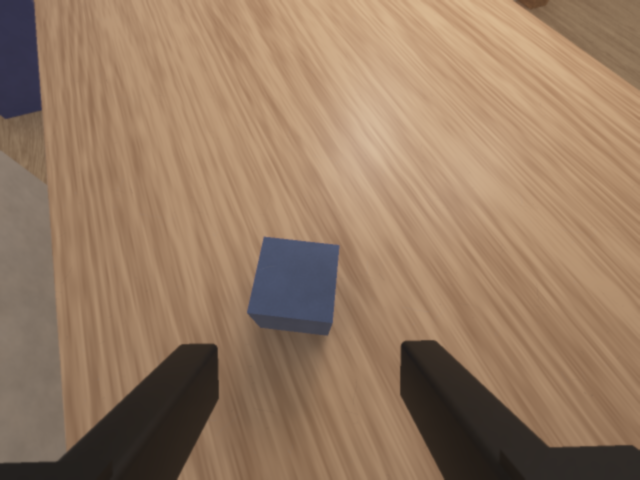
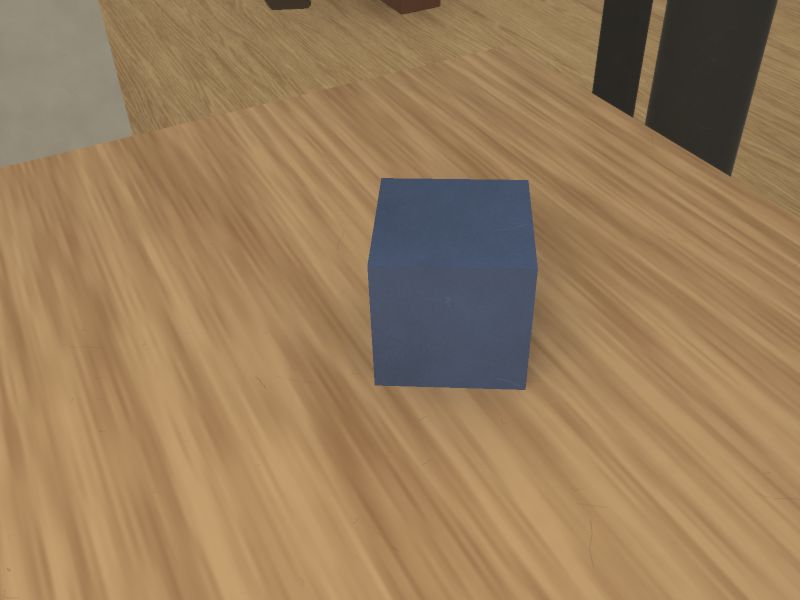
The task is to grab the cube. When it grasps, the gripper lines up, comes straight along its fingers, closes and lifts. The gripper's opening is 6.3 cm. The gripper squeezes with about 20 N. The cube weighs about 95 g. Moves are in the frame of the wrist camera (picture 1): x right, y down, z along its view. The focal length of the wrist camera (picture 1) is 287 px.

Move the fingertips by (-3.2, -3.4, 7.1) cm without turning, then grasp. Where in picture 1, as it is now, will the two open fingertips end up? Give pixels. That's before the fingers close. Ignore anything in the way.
(207, 260) and (313, 259)

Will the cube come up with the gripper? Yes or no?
No

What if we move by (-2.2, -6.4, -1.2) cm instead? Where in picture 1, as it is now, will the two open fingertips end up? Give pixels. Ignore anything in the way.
(133, 180) and (339, 181)

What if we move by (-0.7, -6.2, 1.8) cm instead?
(218, 200) and (371, 201)

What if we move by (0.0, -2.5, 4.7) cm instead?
(251, 280) and (374, 279)

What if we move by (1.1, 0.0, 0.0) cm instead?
(249, 371) and (429, 368)
